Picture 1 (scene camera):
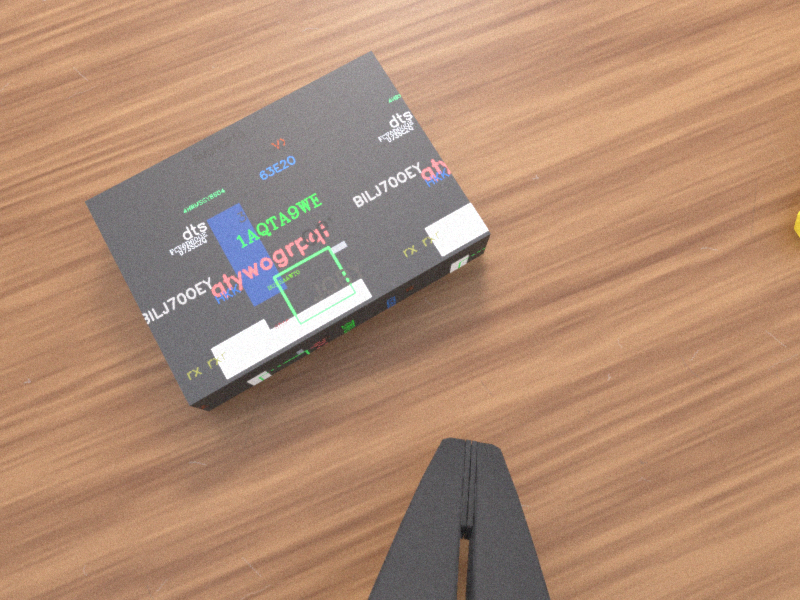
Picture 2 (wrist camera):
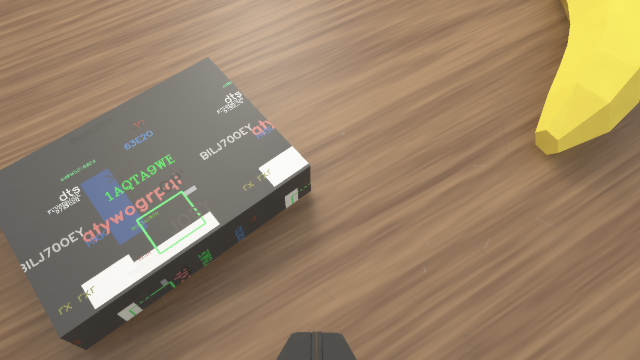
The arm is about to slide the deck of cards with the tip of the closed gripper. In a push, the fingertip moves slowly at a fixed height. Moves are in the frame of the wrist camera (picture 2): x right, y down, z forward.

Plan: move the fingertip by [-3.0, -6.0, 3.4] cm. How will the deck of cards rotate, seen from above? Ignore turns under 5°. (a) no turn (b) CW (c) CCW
c
